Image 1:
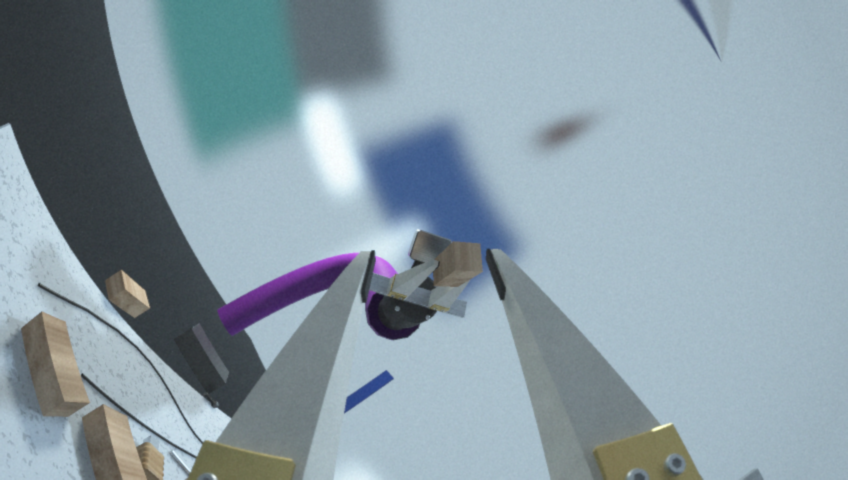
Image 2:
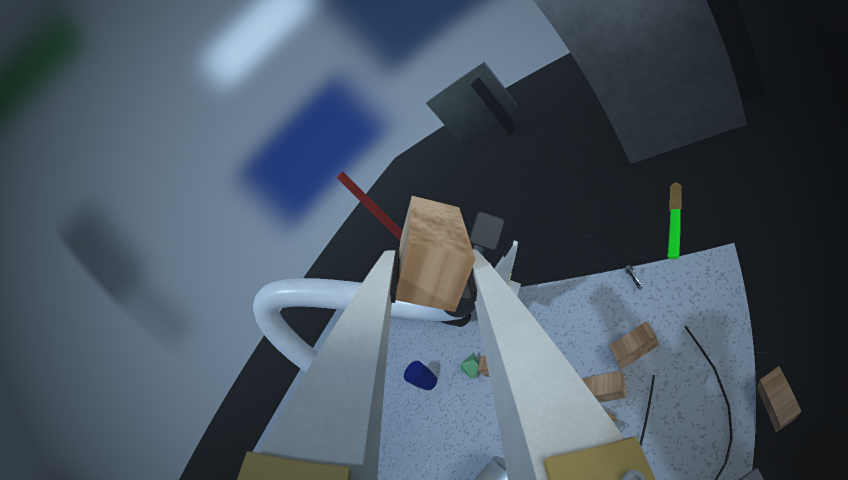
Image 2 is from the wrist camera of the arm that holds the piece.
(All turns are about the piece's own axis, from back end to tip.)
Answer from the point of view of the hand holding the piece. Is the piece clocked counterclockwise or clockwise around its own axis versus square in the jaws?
Clockwise

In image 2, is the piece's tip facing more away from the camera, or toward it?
Away
